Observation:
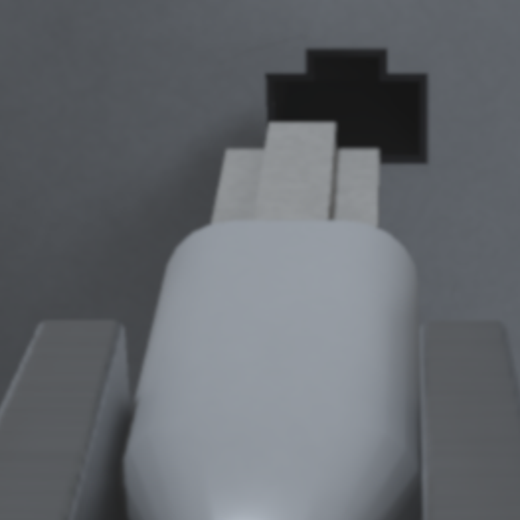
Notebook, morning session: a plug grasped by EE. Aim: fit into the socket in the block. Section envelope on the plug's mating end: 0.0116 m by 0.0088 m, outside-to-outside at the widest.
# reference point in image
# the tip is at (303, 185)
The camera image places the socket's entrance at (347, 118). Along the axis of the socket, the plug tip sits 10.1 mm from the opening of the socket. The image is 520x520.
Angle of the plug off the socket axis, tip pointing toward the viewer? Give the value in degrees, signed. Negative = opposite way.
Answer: 0
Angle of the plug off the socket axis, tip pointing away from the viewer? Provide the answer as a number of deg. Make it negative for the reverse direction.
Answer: 0
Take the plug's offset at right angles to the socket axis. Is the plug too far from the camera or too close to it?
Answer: Too far from the camera, by 1 mm.
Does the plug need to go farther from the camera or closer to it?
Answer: Closer to the camera, by 1 mm.
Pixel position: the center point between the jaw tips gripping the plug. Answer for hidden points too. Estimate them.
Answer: (276, 459)
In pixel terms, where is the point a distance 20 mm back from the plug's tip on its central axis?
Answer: (288, 331)
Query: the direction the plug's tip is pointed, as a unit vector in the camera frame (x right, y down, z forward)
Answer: [0.00, -0.38, 0.92]
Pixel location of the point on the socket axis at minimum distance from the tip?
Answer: (343, 177)
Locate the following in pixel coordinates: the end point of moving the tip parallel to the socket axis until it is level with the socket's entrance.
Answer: (310, 126)
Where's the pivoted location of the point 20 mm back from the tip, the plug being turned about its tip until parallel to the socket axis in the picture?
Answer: (287, 331)
